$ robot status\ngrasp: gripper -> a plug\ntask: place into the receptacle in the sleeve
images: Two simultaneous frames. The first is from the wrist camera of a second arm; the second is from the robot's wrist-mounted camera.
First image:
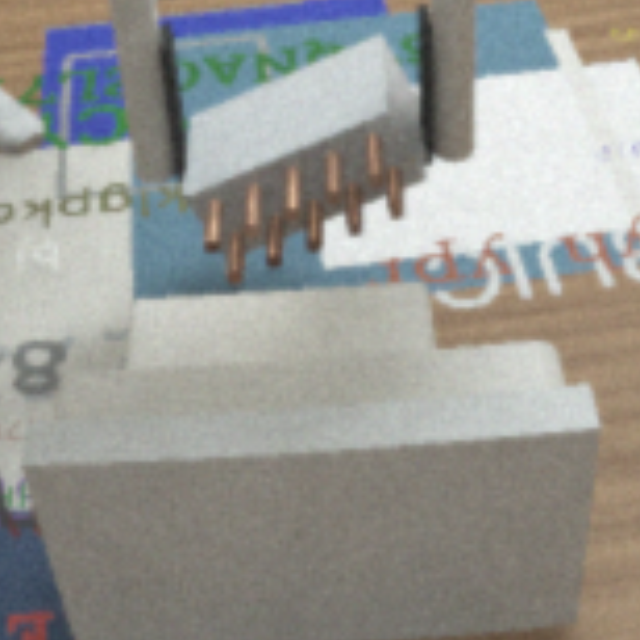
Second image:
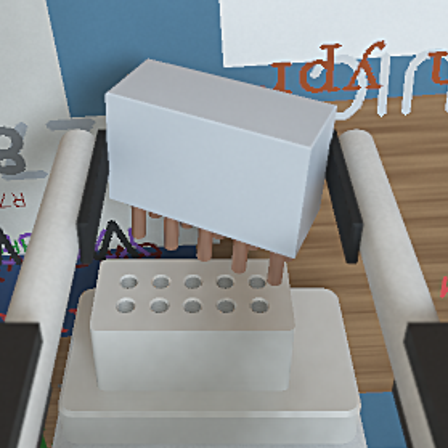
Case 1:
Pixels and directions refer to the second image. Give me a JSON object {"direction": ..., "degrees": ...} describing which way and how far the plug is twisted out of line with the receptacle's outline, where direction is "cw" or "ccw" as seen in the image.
{"direction": "cw", "degrees": 24}

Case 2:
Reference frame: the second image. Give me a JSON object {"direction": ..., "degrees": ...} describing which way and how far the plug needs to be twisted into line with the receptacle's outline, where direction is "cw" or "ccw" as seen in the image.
{"direction": "ccw", "degrees": 24}

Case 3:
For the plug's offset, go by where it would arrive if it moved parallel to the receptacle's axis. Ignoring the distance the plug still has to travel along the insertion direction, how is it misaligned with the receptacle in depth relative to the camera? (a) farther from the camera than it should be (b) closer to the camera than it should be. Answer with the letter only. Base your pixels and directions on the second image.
b

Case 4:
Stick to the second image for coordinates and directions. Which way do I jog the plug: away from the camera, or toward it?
away

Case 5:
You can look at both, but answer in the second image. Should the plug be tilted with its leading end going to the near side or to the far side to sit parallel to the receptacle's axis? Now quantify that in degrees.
0 degrees

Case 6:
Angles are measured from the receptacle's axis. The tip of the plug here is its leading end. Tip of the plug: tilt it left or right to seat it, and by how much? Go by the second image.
Right by 2°

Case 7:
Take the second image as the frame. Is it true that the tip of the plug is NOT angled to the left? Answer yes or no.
no

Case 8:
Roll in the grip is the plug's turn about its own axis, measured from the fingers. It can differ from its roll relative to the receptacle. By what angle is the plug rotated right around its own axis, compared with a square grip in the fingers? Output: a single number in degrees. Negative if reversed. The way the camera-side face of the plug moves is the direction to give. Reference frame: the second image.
-24
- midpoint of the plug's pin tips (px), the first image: (303, 230)
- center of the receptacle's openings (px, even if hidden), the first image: (283, 344)
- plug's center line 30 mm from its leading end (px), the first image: (305, 129)
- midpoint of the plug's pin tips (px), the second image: (211, 245)
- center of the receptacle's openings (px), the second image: (192, 293)
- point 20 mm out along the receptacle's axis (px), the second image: (192, 230)
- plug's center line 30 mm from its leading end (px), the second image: (219, 130)
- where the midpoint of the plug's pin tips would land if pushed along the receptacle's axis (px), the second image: (211, 313)
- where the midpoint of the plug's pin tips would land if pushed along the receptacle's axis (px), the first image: (307, 314)

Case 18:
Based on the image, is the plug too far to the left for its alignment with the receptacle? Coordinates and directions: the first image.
No

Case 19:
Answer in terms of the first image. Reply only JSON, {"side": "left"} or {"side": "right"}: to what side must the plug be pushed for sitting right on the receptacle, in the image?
{"side": "left"}
